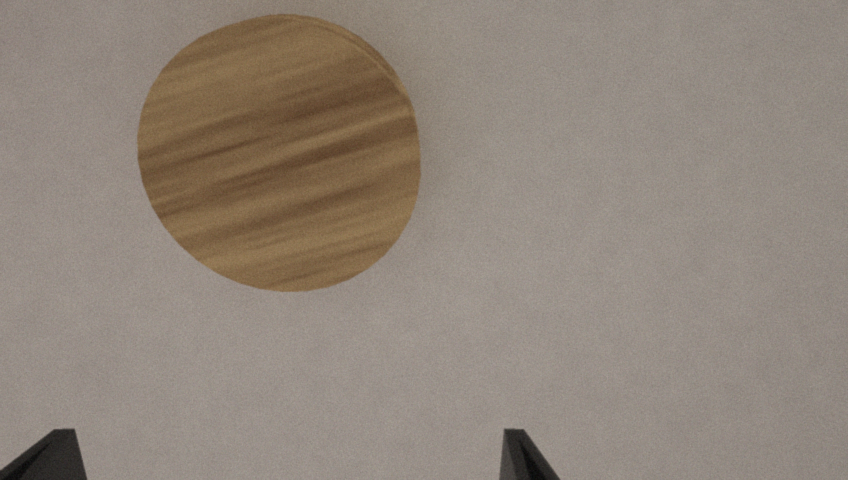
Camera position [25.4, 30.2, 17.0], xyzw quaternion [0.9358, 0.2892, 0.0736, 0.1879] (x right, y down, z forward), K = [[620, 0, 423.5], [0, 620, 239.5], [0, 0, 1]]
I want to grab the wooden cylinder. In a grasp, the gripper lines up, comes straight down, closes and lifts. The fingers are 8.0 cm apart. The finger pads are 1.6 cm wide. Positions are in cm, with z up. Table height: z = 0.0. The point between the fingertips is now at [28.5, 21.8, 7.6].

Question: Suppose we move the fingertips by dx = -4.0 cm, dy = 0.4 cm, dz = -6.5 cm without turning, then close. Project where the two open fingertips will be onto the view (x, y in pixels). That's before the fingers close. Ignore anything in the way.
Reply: [63, 214] and [361, 217]

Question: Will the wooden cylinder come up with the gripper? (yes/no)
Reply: no

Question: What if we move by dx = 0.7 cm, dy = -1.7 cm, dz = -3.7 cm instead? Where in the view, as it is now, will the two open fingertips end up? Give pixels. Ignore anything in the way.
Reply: [150, 413] and [461, 413]

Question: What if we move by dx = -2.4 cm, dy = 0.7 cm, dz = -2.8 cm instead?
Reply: [53, 302] and [419, 305]

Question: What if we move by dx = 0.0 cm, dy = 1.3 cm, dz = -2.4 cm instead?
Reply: [159, 343] and [521, 345]
